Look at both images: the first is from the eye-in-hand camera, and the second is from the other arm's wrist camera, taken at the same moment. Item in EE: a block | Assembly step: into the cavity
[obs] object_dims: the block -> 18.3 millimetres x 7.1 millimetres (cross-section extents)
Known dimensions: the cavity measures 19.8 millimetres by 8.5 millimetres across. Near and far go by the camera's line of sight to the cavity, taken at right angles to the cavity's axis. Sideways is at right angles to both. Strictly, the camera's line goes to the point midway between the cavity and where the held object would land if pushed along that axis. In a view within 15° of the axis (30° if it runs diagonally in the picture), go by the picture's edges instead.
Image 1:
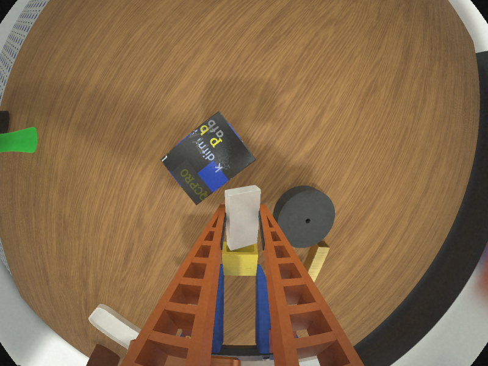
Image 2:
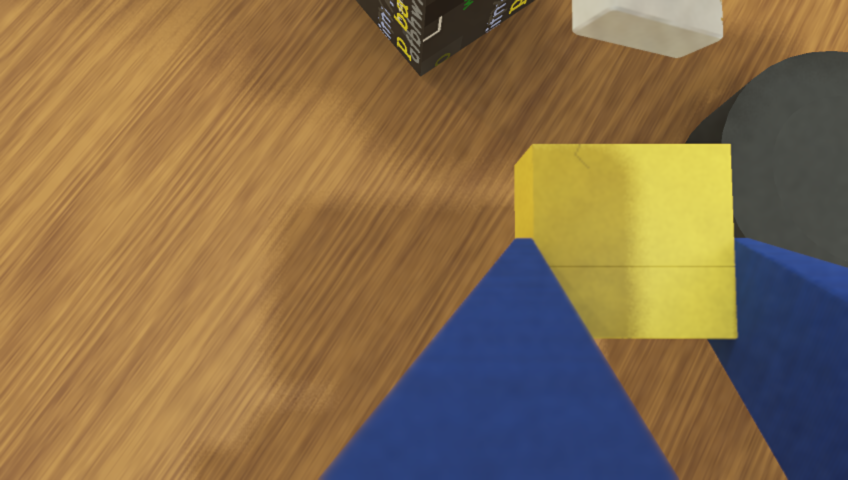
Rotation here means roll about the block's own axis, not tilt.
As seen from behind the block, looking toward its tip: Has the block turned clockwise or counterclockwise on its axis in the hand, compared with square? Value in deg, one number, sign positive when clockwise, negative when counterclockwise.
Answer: -25

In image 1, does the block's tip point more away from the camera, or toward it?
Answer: away
